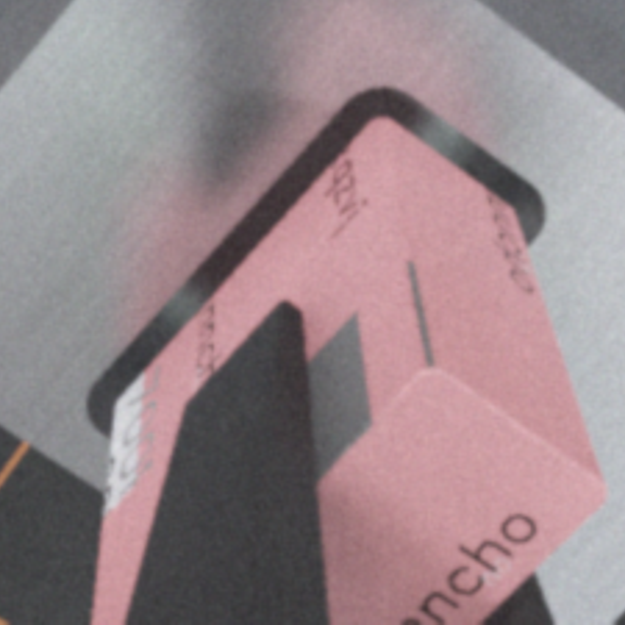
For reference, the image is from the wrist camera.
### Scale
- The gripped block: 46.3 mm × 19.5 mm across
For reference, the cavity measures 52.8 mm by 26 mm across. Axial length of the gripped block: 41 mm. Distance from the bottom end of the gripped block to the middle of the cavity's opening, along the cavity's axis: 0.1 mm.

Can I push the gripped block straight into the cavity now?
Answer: Yes. It's lined up and straight, so slide it straight in.
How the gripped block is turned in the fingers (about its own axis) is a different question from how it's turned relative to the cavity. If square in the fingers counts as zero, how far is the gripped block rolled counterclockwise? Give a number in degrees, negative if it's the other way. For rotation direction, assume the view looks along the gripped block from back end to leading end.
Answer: 0.0
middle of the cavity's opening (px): (311, 312)
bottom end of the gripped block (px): (311, 313)
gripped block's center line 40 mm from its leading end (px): (336, 606)
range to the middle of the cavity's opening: 17.3 cm
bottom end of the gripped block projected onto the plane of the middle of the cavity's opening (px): (311, 312)
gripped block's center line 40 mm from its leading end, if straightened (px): (336, 606)
